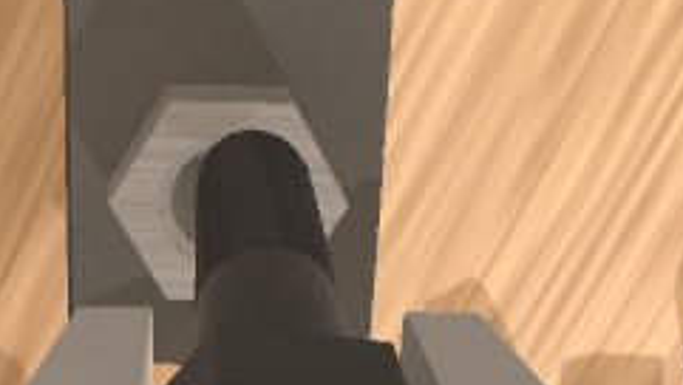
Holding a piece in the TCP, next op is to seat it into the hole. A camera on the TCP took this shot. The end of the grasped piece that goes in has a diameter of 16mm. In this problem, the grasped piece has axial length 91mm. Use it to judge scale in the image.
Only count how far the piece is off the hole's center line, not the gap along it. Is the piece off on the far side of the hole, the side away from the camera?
No

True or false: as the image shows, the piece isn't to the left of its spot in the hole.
True

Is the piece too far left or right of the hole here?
right

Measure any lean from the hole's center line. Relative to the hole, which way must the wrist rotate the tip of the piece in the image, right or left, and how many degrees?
Left, 2 degrees

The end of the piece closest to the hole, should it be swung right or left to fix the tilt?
It should be swung left.

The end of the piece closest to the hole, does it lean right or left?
It leans right.
